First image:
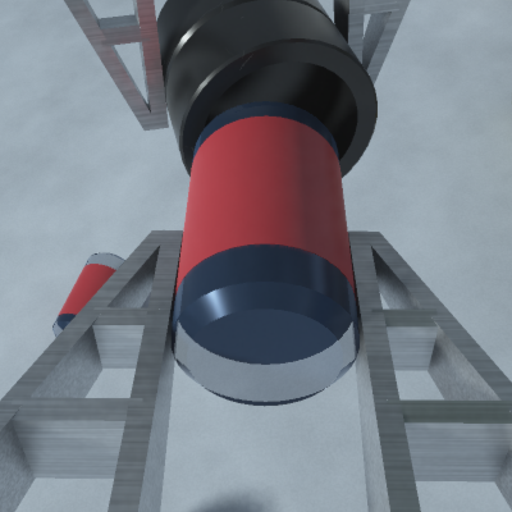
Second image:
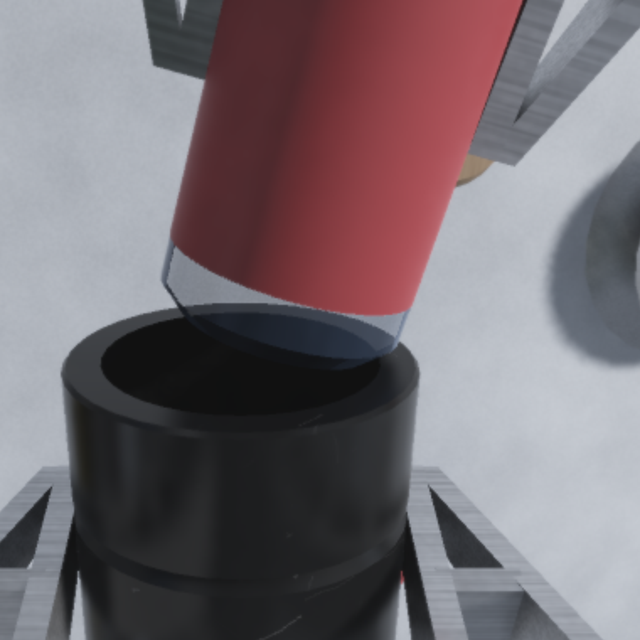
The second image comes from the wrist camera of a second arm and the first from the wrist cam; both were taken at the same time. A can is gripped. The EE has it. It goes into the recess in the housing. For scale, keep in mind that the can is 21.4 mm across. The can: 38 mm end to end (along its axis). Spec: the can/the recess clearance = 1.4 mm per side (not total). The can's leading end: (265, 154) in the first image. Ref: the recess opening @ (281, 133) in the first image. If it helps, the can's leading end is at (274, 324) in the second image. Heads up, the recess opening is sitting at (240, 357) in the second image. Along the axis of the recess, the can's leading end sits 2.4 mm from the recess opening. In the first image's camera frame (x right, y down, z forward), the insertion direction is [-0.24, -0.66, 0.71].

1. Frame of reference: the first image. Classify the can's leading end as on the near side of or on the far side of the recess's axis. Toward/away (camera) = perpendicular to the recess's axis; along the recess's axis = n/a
far side
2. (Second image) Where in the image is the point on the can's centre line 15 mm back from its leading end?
(324, 155)
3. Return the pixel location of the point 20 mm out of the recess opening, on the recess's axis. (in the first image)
(321, 219)
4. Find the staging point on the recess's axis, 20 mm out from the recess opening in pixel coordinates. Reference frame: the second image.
(240, 117)
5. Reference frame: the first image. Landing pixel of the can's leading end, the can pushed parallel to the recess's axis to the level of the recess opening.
(262, 145)
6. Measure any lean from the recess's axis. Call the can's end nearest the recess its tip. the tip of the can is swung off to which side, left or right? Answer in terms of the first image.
right
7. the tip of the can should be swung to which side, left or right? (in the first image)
left
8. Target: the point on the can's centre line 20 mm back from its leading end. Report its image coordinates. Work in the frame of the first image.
(265, 247)
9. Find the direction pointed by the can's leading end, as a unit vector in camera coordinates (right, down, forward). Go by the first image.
[0.01, -0.67, 0.74]
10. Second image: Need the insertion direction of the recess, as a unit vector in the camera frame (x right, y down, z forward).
[0.00, 0.89, 0.46]
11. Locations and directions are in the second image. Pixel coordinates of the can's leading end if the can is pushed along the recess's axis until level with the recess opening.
(274, 350)
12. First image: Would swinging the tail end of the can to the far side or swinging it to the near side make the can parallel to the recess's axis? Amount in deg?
far side, 6°
